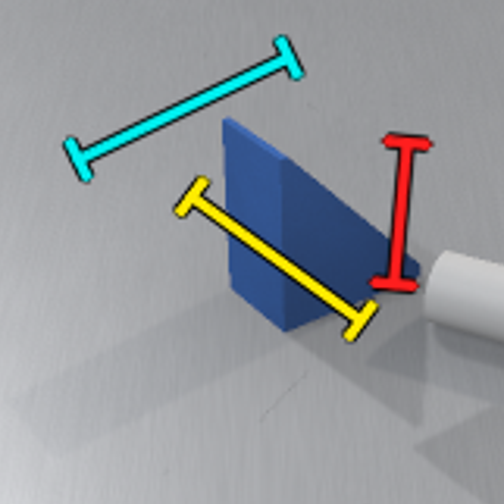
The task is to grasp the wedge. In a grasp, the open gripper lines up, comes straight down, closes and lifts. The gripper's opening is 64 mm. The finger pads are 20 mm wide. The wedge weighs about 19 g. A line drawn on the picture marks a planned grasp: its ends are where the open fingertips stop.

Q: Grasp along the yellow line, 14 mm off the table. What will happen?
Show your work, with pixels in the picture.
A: Open fingertips: (191, 196) and (360, 320)
Way in: clear.
The fingers overlap it by 30 mm from their tips.
Width at the pads: 21 mm
Once gripped, the pads press on it head-on.
Weight: about 19 g
Center of mass: (305, 233), 10 mm horizontally from the middle of where it's gripped
The pads can hold that.
Answer: It's held firmly, and lifts cleanly.
